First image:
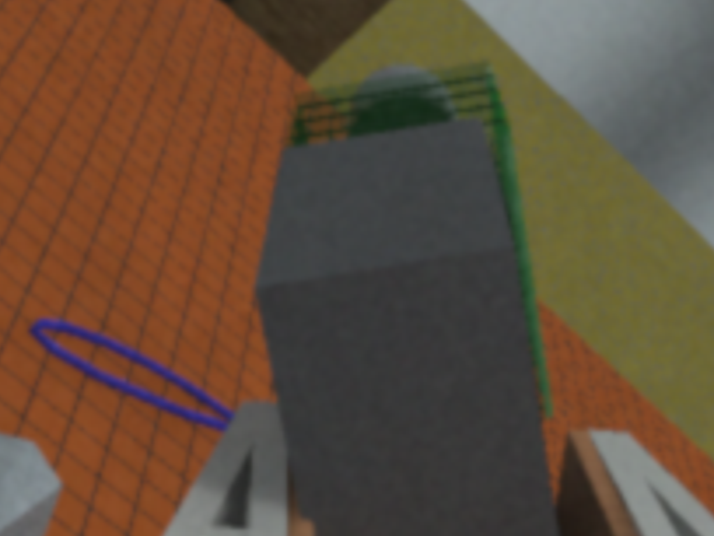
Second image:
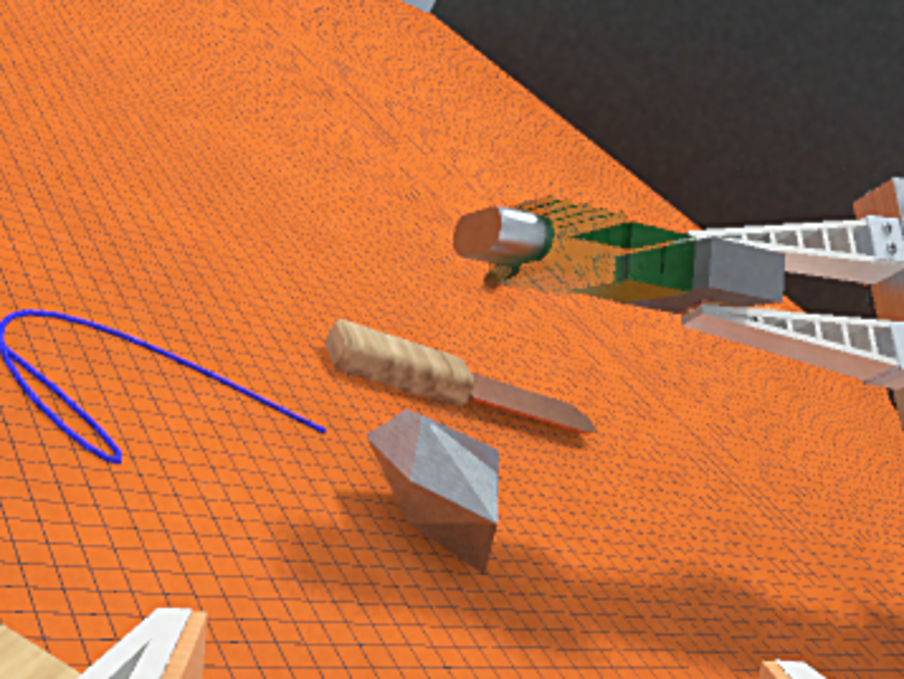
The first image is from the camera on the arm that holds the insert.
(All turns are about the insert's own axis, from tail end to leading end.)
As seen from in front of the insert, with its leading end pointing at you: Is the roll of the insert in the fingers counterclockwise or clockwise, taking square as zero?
clockwise
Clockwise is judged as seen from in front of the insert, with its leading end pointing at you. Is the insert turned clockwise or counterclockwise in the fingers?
clockwise
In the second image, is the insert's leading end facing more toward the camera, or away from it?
toward
